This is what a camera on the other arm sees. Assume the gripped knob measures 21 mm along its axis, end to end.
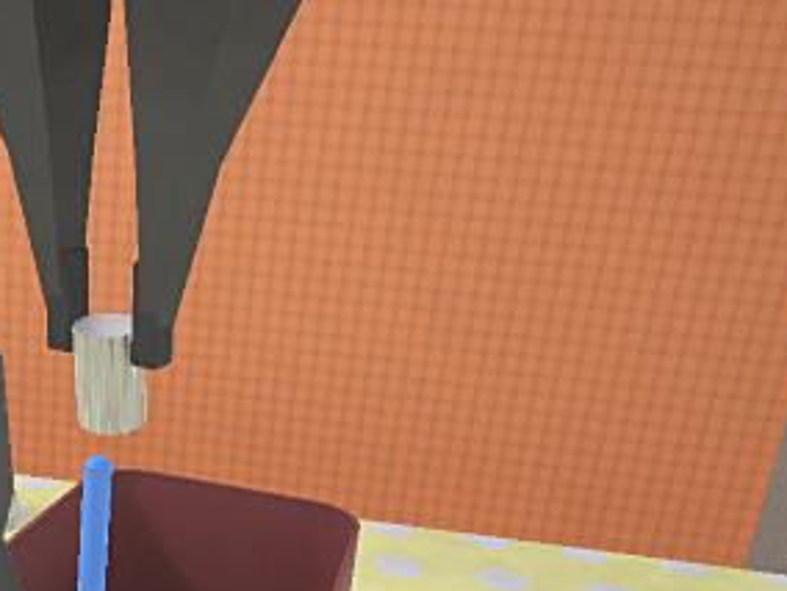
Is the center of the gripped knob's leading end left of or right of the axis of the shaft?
Right
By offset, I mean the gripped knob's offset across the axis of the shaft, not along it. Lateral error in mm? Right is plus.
2 mm
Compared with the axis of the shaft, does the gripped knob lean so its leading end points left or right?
Right
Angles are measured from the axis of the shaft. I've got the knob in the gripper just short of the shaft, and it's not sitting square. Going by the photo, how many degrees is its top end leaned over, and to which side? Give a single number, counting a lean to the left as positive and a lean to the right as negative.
5°
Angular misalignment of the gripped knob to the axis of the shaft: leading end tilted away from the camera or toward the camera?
Away
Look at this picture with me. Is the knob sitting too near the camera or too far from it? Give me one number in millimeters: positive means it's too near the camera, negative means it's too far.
+8 mm
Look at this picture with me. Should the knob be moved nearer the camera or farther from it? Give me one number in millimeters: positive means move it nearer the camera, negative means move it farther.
-8 mm
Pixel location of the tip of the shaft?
(98, 457)
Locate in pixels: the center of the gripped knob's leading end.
(112, 419)
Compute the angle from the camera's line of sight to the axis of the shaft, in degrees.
71
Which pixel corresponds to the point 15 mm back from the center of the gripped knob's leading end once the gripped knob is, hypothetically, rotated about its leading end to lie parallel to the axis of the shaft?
(116, 351)
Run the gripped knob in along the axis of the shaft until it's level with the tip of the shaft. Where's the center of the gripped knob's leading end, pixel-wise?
(109, 470)
